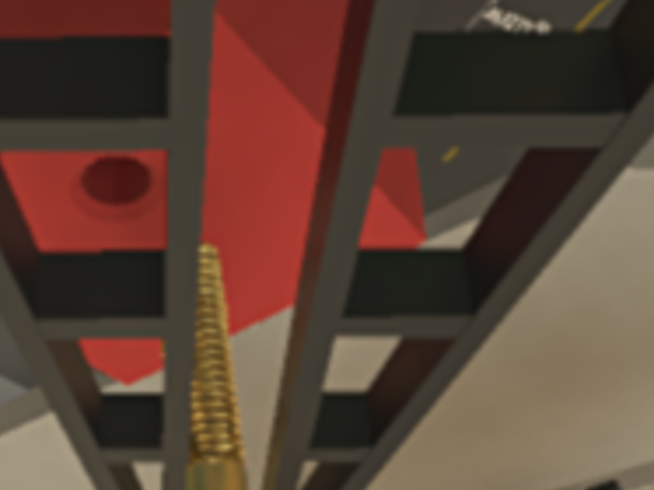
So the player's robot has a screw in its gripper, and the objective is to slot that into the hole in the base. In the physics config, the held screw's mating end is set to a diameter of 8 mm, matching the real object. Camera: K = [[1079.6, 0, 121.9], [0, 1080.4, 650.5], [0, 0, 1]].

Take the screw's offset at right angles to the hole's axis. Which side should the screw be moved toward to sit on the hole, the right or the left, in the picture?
left

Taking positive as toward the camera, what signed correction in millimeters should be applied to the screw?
-7.7 mm

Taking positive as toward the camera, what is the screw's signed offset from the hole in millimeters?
+7.7 mm

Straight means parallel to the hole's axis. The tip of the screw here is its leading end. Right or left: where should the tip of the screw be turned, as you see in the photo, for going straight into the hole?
right

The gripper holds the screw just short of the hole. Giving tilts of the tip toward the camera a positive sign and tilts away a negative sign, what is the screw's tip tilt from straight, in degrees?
+4°

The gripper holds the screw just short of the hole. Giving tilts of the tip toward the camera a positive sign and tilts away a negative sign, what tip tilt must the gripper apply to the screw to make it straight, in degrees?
-4°
